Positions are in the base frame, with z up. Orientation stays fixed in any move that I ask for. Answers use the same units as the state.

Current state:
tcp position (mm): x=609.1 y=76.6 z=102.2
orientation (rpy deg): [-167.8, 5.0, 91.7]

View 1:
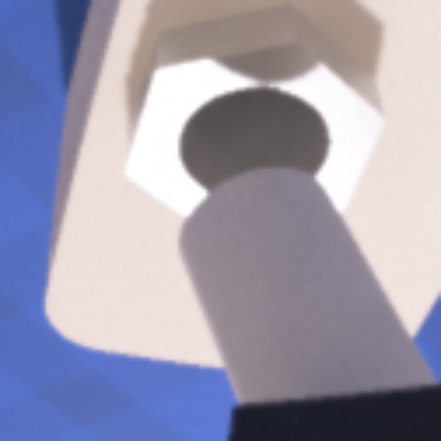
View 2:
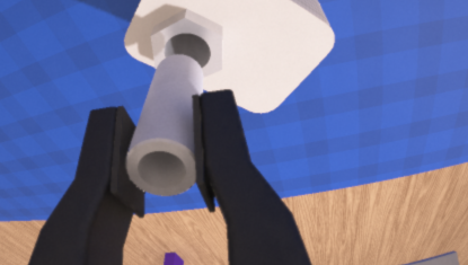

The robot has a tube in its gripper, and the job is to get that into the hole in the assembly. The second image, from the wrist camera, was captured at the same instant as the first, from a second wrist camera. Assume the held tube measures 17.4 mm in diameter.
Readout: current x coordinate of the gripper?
609.1
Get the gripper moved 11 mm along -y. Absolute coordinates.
x=609.1 y=65.6 z=102.2
